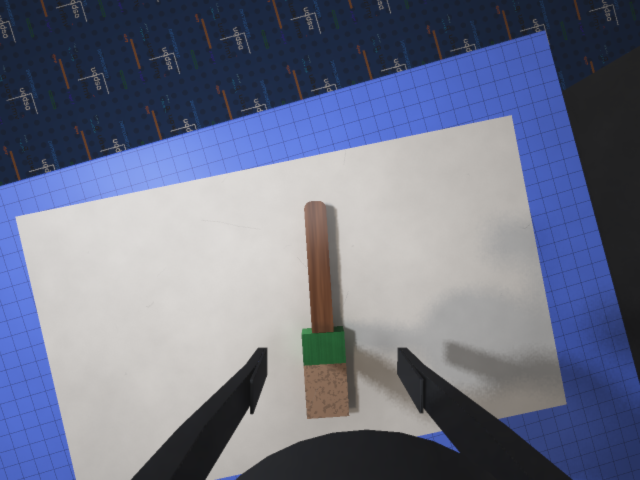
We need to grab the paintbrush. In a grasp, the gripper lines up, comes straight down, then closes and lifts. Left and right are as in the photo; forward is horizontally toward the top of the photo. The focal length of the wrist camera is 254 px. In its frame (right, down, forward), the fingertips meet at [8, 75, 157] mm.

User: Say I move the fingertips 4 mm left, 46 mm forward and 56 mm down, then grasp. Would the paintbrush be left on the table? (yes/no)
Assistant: no

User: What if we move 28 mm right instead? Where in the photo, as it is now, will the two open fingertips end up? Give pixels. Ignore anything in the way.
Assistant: [312, 360] and [441, 360]

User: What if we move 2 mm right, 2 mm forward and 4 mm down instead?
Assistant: [272, 355] and [399, 355]
